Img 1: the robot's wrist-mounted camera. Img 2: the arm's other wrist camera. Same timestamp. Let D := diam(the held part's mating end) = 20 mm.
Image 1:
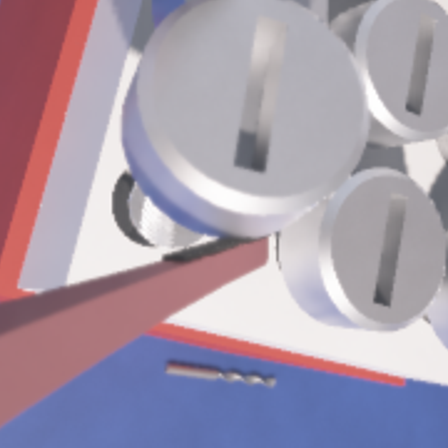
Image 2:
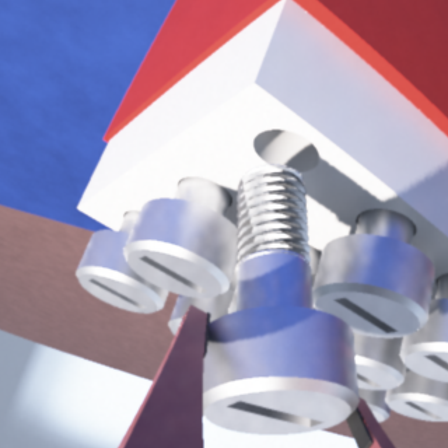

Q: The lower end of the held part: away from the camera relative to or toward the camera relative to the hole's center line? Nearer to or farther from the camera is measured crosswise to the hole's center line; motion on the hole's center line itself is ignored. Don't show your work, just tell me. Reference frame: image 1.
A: Toward
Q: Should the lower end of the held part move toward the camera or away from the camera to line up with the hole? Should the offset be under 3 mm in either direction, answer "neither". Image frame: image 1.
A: neither
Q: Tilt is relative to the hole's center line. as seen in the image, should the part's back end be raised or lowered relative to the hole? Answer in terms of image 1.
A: it should be lowered.
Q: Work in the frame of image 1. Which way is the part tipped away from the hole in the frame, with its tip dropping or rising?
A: dropping
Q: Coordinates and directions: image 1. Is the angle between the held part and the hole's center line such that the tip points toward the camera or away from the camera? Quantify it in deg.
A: 11° away
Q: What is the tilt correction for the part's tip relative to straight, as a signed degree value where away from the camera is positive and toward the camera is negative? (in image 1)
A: -11°
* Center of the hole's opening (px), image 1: (153,202)
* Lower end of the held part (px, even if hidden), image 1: (171,206)
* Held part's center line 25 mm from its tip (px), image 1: (197,174)
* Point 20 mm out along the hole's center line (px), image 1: (189,197)
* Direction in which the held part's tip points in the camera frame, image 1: [-0.30, 0.35, 0.89]
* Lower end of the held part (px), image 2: (271,184)
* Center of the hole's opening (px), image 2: (286,151)
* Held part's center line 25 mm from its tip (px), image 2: (273,257)
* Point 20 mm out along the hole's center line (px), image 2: (269,206)
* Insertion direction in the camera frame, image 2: [0.29, -0.85, 0.44]
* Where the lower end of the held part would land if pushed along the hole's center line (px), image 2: (283,146)
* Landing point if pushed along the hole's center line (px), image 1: (146,209)
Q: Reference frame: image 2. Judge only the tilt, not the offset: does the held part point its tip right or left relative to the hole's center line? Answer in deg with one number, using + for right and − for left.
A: -15
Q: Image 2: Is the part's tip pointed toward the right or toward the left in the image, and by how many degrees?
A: Toward the left, 15°
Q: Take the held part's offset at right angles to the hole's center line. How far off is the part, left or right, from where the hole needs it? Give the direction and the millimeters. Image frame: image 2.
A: 1 mm left
